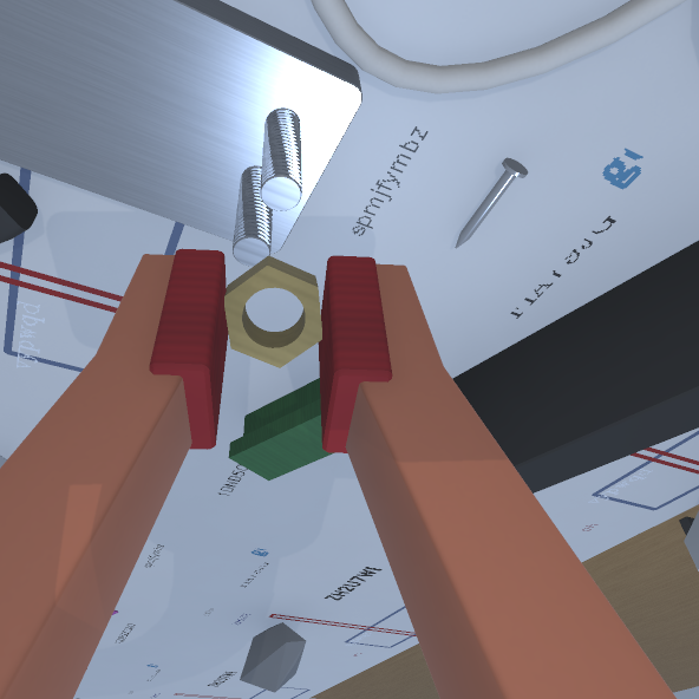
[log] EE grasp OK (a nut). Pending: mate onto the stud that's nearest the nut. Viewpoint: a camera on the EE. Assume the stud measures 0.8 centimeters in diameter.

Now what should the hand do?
Tilt the nut's tail end 28° away from the viewer, pivoting on its leading end. Shift the nut 0.6 mm away from the viewer. Then push it straight on.
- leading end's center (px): (274, 304)
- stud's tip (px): (280, 194)
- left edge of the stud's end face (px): (260, 193)
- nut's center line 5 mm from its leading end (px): (274, 314)
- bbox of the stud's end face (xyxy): [260, 176, 301, 211]
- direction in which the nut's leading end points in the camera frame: [-0.03, -0.32, 0.95]
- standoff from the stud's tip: 29.7 mm
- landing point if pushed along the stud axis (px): (278, 191)
